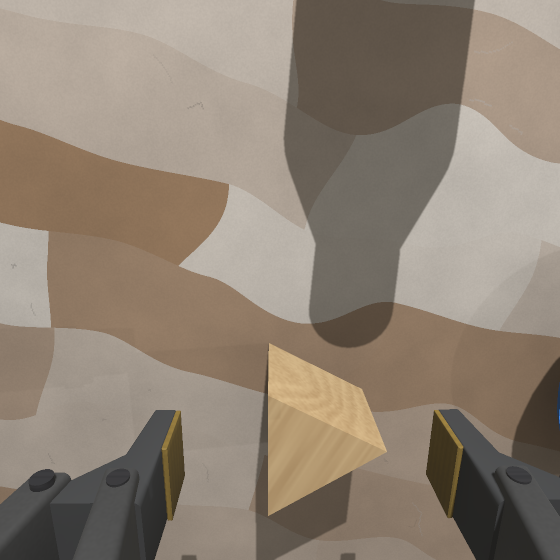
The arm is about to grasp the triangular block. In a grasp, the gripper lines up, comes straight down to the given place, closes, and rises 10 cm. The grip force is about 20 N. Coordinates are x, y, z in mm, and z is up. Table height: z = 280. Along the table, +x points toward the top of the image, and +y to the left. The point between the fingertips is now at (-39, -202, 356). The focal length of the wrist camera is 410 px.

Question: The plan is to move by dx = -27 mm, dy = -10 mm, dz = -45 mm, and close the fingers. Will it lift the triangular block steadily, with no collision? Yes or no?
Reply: Yes
